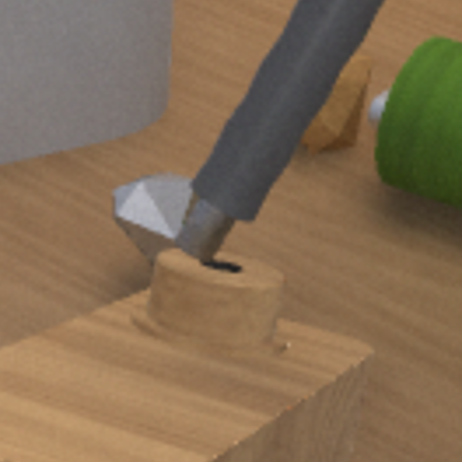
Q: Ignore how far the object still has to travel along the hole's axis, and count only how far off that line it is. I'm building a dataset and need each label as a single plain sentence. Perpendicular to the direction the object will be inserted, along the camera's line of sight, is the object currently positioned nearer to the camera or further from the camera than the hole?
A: It is positioned nearer to the camera.
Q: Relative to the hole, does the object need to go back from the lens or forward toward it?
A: Back from the lens, 17.2 mm.
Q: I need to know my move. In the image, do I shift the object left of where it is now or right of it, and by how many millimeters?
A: Right of it, 4.1 mm
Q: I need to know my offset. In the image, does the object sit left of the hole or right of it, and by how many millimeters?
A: Left of it, 4.1 mm
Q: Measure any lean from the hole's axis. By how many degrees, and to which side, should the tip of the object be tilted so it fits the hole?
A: 20° to the right
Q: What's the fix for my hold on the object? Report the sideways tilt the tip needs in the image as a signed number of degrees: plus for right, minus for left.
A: 20°
